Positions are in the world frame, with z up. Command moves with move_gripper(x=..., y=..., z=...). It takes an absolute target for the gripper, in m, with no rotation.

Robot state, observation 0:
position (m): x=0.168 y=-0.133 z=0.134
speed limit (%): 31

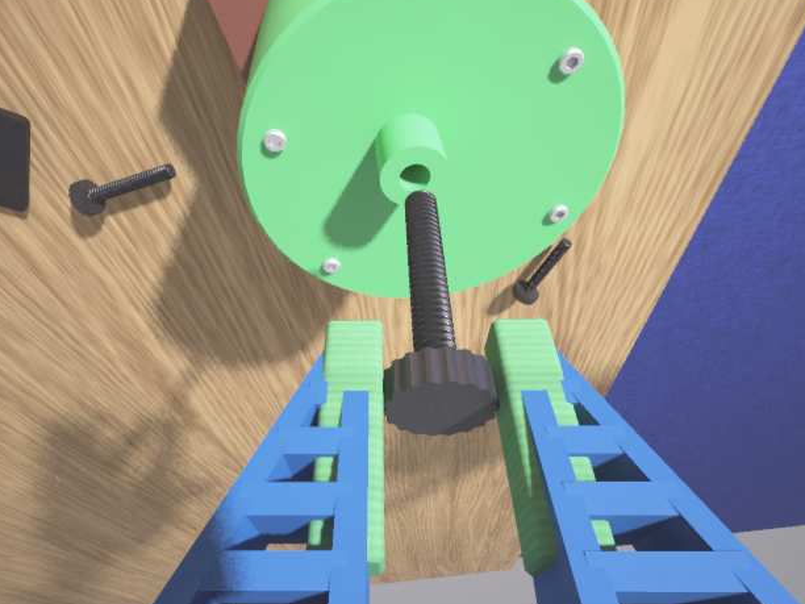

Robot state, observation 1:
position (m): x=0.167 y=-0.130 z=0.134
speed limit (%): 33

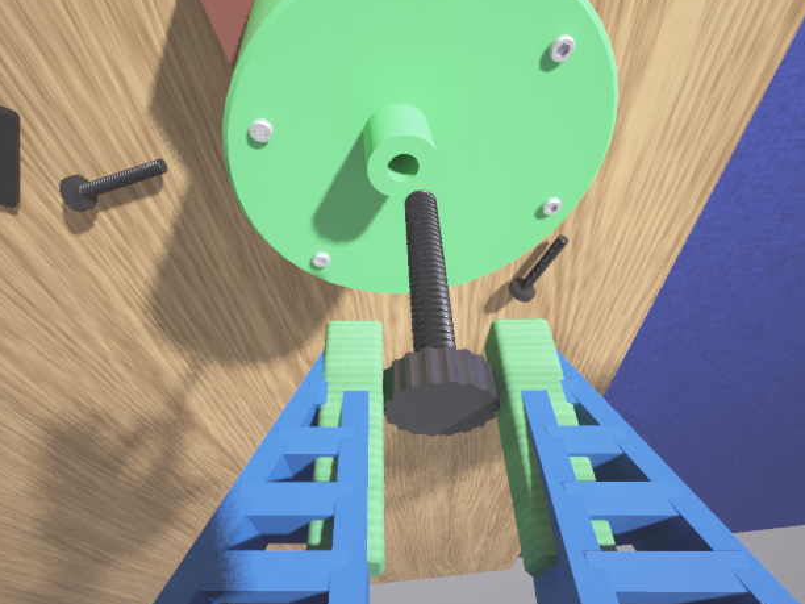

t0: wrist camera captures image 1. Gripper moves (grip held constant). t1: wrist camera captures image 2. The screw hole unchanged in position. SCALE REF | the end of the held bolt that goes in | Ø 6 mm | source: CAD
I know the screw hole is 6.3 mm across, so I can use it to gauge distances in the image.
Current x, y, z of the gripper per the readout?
x=0.167 y=-0.130 z=0.134

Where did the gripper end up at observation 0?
x=0.168 y=-0.133 z=0.134

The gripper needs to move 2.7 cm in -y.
move_gripper(x=0.167, y=-0.157, z=0.134)
